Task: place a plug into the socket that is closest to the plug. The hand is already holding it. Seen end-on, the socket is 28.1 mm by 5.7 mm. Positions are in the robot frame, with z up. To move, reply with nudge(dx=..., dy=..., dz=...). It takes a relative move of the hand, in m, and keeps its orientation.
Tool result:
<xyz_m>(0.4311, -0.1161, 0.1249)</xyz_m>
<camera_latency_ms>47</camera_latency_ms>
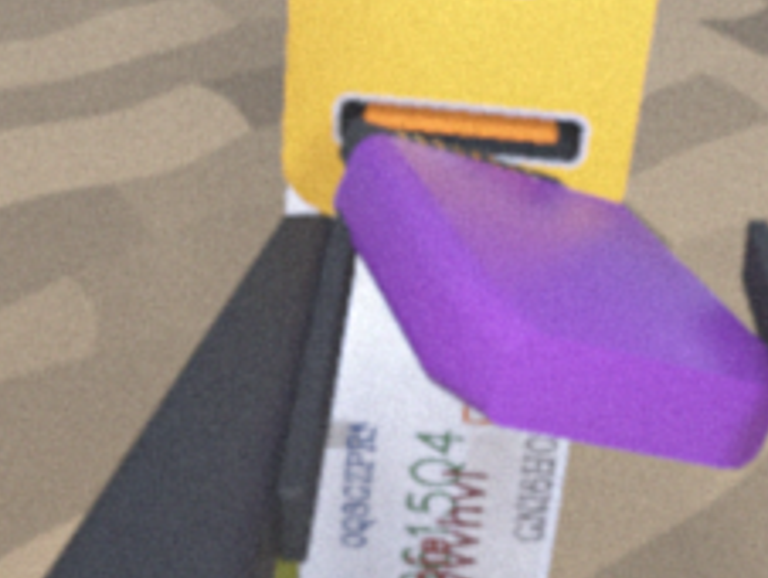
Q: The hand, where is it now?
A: (0.4311, -0.1161, 0.1249)
